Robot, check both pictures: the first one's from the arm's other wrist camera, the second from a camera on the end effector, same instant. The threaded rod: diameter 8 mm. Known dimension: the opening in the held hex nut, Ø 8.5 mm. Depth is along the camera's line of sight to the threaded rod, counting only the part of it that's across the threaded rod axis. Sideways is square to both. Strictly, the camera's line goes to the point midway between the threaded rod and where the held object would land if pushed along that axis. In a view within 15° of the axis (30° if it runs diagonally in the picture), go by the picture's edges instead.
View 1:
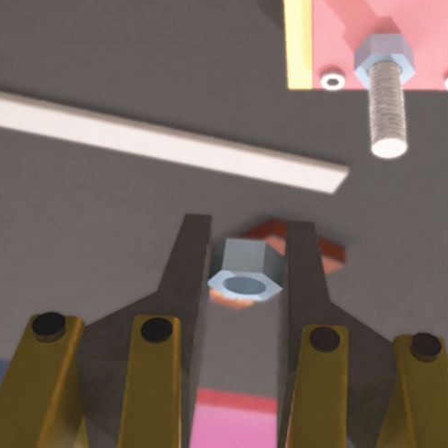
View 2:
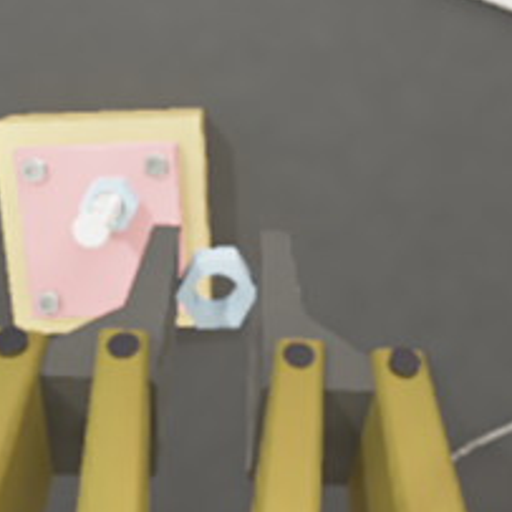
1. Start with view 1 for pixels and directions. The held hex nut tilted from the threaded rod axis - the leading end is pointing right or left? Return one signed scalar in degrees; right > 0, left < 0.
+3
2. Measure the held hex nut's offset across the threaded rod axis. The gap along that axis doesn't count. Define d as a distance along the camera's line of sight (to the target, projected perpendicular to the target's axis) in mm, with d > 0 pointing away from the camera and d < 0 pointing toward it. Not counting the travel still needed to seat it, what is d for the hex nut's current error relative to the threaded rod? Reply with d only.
-3
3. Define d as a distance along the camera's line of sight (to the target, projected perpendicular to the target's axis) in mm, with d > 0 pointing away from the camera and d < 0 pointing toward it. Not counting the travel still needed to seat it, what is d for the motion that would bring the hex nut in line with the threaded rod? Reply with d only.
3
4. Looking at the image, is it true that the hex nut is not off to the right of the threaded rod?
Yes
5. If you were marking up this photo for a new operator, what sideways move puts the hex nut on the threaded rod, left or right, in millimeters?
Right, 29 mm
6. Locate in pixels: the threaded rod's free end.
(389, 148)
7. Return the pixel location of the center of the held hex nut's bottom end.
(248, 254)
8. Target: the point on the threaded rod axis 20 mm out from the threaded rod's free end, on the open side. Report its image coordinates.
(393, 229)
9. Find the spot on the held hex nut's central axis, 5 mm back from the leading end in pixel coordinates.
(245, 277)
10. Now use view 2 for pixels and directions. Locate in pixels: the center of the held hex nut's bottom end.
(215, 280)
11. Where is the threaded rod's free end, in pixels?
(90, 231)
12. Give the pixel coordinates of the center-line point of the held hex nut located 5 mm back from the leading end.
(216, 290)
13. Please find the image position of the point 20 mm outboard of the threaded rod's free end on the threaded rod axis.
(69, 259)
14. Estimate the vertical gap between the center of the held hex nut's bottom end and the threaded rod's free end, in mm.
27 mm
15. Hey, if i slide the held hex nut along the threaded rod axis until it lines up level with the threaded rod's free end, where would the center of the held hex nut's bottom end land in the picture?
(219, 238)
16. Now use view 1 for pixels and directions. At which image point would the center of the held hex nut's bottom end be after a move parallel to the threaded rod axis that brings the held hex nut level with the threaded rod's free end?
(257, 139)
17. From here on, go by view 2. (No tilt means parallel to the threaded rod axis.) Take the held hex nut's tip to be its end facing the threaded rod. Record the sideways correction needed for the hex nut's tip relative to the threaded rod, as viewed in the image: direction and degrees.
Right, 4°
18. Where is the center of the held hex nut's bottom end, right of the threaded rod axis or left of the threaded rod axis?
right
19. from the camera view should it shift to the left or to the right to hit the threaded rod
to the left
